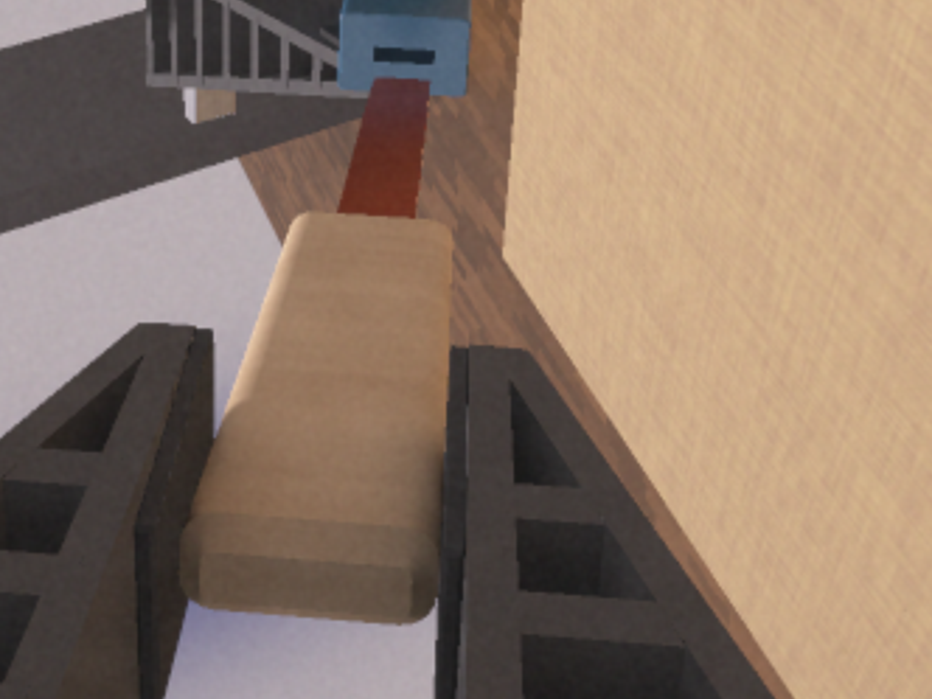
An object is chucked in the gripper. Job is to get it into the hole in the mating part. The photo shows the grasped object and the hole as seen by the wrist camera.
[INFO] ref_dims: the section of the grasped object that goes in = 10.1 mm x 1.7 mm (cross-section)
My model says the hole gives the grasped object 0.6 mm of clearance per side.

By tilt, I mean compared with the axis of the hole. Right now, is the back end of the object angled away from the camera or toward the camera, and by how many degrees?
Toward the camera, 10 degrees

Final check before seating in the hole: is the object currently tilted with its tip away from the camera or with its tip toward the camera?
It is tilted with its tip 10° away from the camera.

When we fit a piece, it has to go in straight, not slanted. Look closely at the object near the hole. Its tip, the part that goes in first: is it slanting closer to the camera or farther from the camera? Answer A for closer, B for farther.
B
